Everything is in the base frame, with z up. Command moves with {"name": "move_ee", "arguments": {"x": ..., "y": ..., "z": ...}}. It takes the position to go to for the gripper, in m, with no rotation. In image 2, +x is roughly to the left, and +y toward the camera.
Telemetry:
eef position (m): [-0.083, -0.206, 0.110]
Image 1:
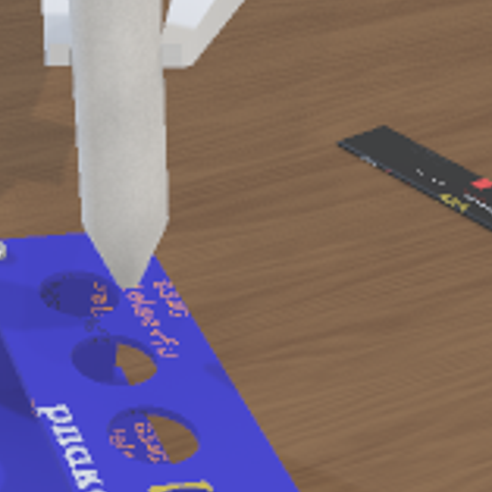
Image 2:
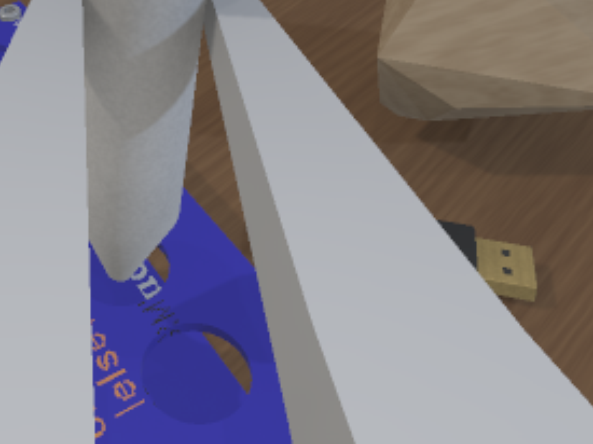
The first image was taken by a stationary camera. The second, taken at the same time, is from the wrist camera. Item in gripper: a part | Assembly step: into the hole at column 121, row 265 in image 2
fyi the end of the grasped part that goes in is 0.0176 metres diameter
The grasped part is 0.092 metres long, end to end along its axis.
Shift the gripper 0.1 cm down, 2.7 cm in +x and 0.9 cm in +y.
{"name": "move_ee", "arguments": {"x": -0.056, "y": -0.197, "z": 0.109}}
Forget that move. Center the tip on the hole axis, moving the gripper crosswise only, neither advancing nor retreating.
{"name": "move_ee", "arguments": {"x": -0.085, "y": -0.217, "z": 0.110}}
